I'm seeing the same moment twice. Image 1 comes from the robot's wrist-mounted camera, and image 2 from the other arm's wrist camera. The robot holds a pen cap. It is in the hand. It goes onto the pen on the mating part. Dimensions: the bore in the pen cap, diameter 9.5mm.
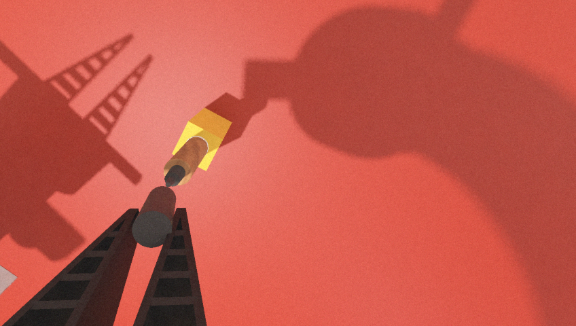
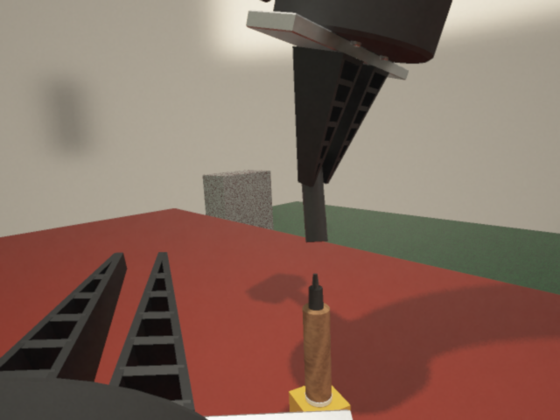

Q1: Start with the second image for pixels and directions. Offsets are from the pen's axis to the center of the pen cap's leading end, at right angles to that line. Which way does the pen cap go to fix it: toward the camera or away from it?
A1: Toward the camera, 1 mm.
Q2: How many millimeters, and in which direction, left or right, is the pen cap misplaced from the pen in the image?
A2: 1 mm, right
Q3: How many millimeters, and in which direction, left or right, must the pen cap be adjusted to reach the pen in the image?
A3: 1 mm, left
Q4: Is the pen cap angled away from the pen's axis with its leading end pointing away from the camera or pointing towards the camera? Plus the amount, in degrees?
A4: Towards, 16.2 degrees
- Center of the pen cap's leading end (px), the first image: x=162, y=199
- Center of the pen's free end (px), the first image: x=168, y=184
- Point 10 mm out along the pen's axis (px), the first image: x=162, y=192
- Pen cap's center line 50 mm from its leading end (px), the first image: x=152, y=229
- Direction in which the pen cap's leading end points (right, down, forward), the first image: [-0.26, -0.10, 0.96]
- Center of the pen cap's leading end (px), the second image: x=316, y=241
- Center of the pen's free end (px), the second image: x=315, y=274
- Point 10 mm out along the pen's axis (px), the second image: x=314, y=256
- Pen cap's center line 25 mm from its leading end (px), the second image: x=313, y=196
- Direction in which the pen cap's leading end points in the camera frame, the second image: [0.06, 0.99, -0.10]
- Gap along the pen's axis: 18 mm
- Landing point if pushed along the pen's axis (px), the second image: x=317, y=273
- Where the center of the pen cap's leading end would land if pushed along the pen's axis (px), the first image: x=172, y=185
